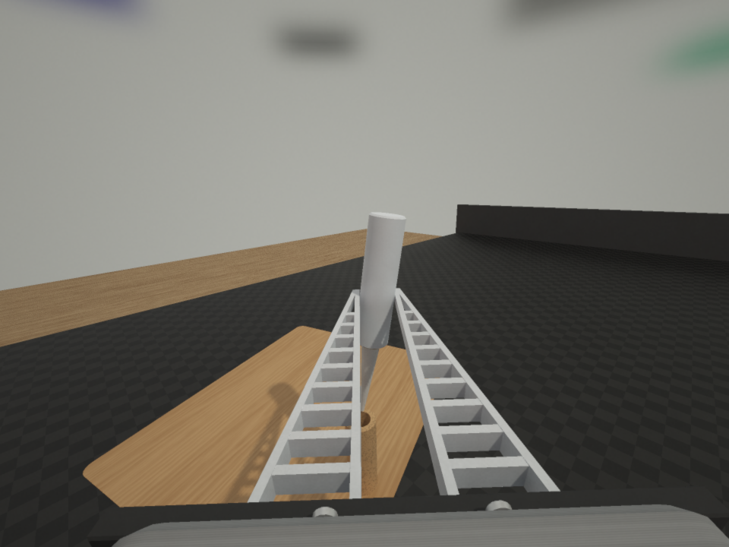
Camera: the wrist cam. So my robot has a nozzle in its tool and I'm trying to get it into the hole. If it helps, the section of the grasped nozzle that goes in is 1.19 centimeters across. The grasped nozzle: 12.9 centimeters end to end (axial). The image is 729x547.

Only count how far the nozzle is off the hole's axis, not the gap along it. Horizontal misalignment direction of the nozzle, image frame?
right
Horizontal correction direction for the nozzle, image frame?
left
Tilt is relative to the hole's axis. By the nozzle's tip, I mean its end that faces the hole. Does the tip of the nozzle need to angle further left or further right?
Further right
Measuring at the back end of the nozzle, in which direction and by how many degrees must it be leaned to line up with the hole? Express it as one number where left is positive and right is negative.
+8°
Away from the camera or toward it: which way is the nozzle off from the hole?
away
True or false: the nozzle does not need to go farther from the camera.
True
